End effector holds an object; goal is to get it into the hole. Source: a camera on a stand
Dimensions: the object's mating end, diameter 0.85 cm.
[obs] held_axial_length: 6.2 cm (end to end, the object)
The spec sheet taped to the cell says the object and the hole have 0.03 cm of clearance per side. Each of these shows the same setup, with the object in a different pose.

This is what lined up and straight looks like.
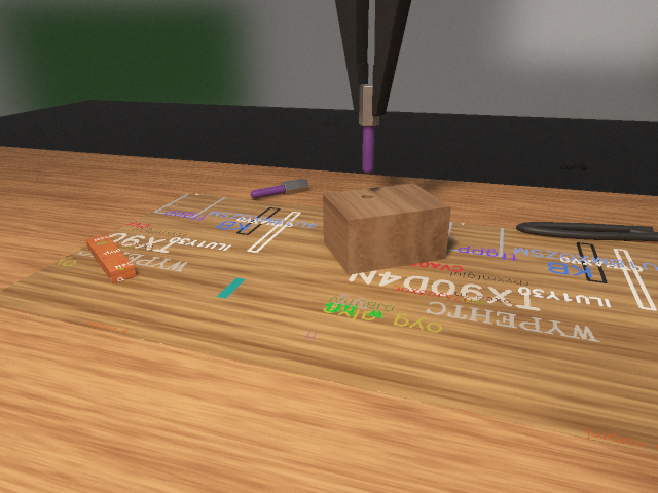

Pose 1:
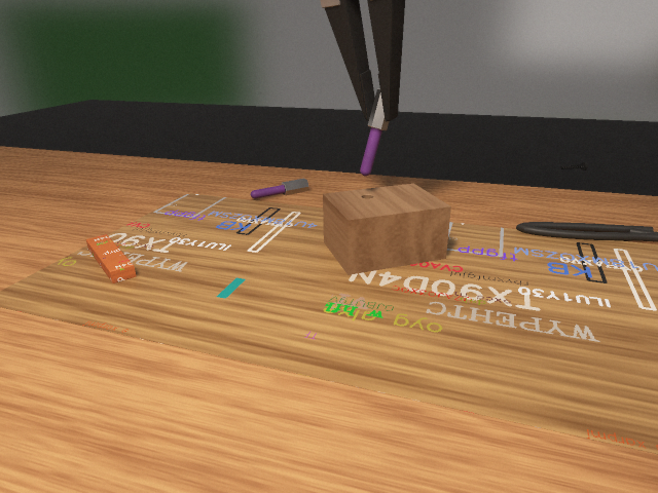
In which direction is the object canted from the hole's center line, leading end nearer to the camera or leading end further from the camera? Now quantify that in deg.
Nearer, 8.7 deg

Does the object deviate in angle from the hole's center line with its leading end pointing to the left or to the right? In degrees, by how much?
Left, 14.1 deg

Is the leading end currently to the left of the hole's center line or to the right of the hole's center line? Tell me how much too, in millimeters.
Left, 3 mm
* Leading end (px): (364, 175)
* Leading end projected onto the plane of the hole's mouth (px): (363, 195)

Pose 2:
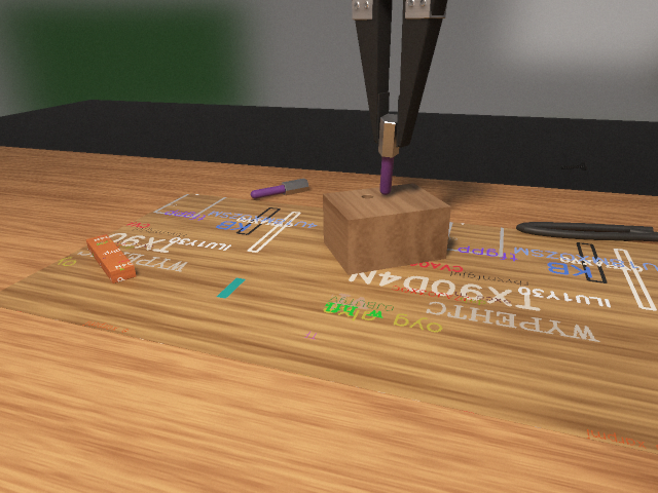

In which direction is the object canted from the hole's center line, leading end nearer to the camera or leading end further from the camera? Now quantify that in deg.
Further, 17.9 deg

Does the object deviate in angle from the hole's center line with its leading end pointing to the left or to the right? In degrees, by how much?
Left, 1.8 deg

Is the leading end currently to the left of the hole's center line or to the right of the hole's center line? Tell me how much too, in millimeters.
Right, 13 mm
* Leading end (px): (385, 193)
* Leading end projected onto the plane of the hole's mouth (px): (384, 196)

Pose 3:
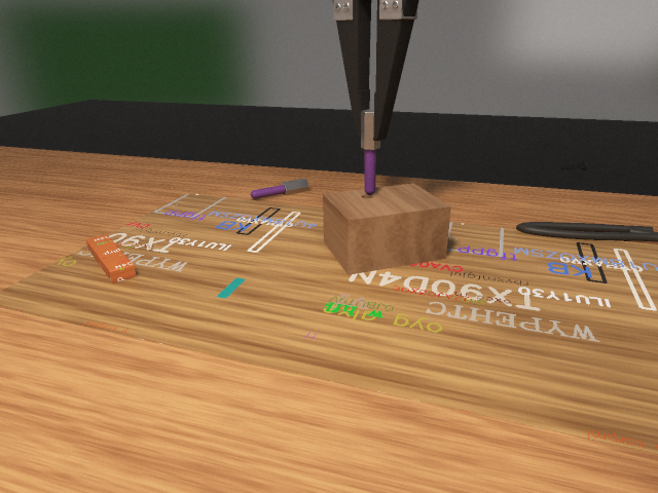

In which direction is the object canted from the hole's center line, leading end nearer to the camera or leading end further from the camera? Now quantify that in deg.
Further, 0.2 deg

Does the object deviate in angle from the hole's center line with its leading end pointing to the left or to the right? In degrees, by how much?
Right, 0.4 deg

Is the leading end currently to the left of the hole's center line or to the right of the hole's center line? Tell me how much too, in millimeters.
Right, 2 mm
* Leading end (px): (369, 194)
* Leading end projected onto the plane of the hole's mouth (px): (369, 194)

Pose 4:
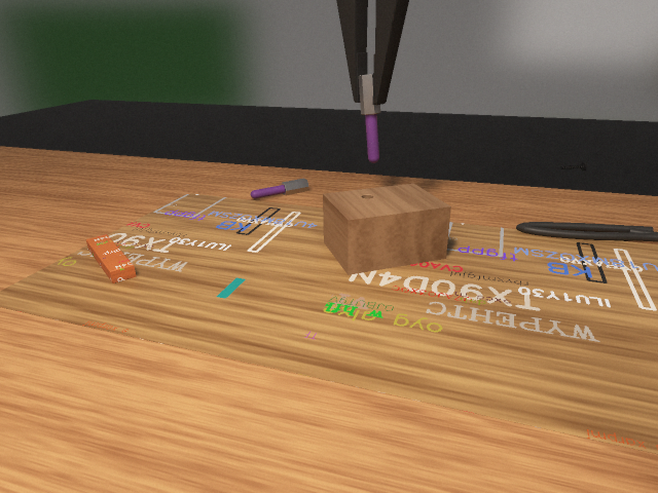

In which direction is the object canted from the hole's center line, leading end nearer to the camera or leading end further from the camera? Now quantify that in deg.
Nearer, 4.4 deg

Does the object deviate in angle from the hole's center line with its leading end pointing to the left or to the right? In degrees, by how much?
Right, 5.1 deg

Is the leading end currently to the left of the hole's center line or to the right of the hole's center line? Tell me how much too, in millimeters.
Right, 4 mm
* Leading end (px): (374, 162)
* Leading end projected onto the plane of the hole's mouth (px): (373, 194)
